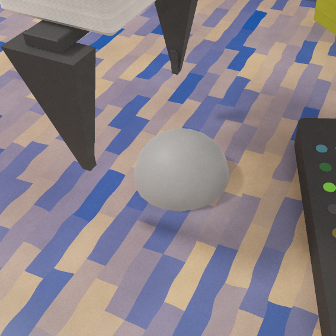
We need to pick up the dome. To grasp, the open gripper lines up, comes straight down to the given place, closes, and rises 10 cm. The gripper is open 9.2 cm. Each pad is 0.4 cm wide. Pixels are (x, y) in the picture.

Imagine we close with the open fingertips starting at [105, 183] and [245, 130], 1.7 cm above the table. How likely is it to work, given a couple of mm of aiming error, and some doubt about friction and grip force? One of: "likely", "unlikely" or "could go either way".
could go either way
